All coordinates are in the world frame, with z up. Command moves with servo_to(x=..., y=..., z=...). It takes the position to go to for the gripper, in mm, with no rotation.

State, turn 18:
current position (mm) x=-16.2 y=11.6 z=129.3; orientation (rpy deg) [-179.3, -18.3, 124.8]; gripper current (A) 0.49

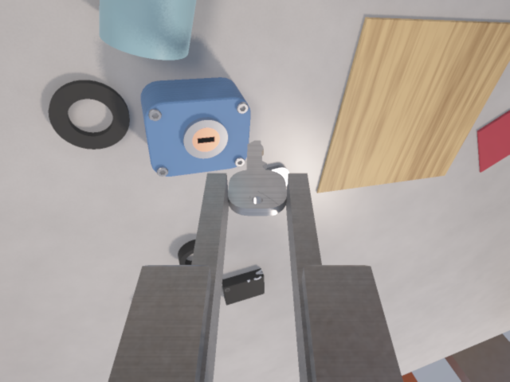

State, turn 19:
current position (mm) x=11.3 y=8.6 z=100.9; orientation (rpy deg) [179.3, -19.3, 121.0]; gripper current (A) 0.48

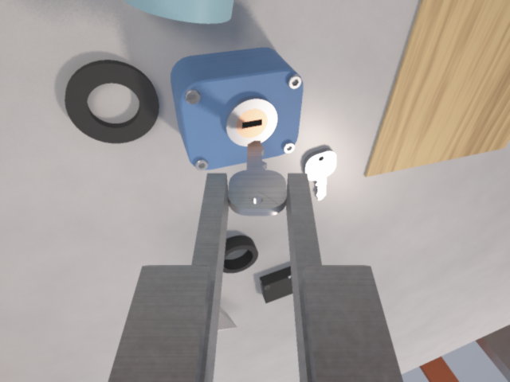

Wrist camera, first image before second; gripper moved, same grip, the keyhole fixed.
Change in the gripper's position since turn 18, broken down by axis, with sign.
x=27.5 y=-3.0 z=-28.4
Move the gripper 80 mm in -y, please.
servo_to(x=11.3, y=-71.4, z=100.9)
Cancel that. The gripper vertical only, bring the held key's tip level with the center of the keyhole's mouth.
servo_to(x=11.3, y=8.6, z=94.0)
